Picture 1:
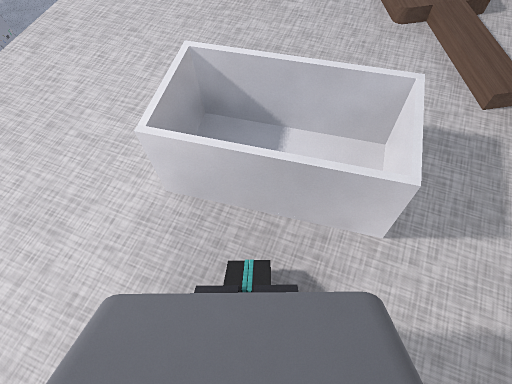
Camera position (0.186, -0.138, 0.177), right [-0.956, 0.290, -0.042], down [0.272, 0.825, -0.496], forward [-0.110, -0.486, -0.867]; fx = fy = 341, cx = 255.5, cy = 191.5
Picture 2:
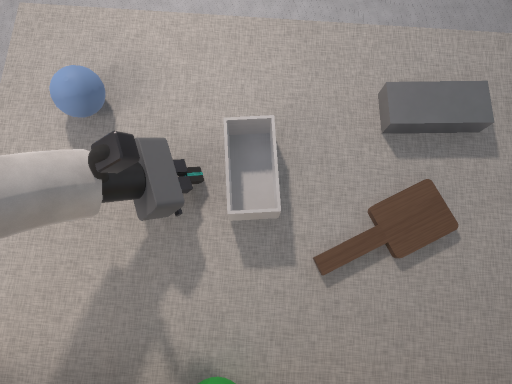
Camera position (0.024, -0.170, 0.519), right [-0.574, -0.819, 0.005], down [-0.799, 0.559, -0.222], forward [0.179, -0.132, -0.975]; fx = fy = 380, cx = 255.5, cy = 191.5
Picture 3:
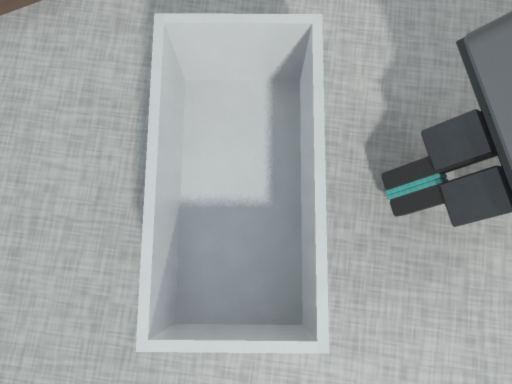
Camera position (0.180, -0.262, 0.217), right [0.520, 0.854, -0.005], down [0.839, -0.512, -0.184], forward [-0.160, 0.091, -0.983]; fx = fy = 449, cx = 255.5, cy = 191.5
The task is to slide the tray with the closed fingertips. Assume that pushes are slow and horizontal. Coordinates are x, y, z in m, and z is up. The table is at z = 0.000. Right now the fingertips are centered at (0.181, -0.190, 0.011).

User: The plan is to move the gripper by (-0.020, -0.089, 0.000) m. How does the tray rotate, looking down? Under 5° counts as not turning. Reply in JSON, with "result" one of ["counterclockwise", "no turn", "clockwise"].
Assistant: {"result": "clockwise"}
